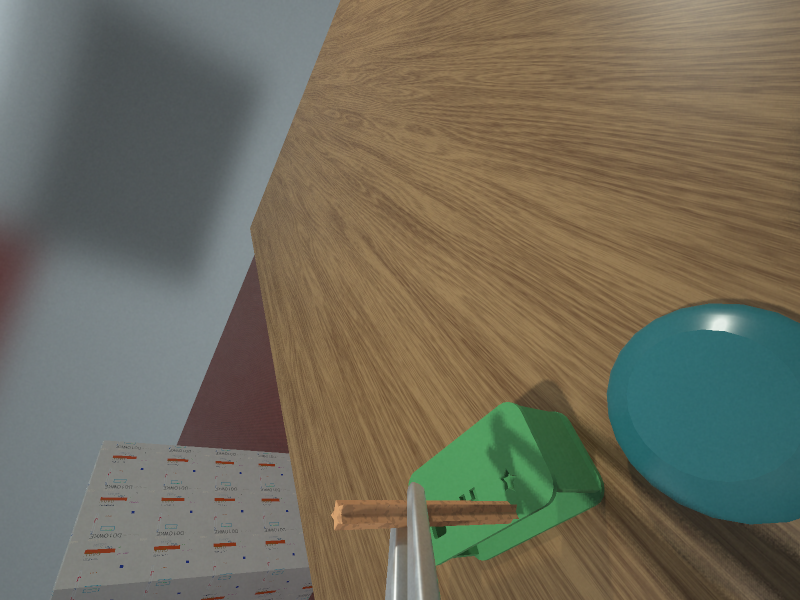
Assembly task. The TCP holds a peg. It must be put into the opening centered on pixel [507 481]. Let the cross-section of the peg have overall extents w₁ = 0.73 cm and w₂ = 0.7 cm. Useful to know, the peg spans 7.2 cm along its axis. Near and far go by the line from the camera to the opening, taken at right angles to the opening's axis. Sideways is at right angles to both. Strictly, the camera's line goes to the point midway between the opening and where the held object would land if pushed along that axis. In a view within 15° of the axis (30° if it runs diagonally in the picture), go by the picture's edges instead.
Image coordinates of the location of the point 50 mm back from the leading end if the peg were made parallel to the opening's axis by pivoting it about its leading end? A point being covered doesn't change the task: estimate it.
(401, 513)

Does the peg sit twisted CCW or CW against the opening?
It sits twisted 17° CCW.

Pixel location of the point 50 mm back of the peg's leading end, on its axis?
(401, 513)

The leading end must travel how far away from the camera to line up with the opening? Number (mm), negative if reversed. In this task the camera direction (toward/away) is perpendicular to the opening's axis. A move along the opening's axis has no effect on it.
+3.0

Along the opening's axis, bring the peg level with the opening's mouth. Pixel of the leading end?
(517, 512)

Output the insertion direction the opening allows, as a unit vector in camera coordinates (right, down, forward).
[0.81, 0.27, 0.52]

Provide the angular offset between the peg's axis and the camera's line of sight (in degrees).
40 degrees

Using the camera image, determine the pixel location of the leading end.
(511, 512)
